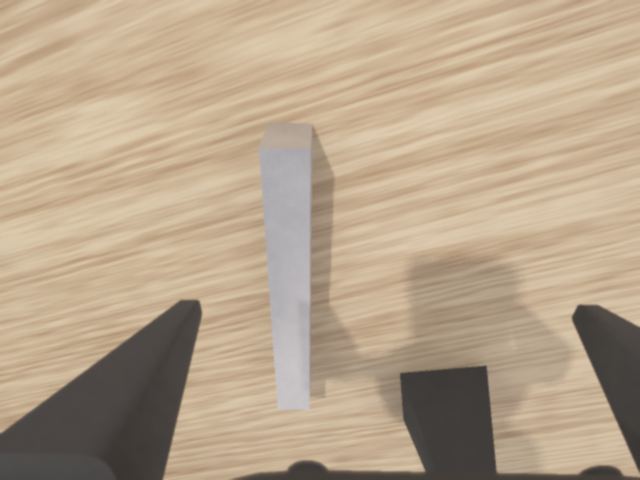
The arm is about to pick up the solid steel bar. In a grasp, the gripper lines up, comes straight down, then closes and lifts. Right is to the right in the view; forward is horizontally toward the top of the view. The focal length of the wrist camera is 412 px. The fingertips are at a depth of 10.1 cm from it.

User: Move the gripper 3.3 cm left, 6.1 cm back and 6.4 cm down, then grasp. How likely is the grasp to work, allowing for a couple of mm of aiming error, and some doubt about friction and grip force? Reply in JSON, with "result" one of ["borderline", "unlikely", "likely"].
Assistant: {"result": "borderline"}
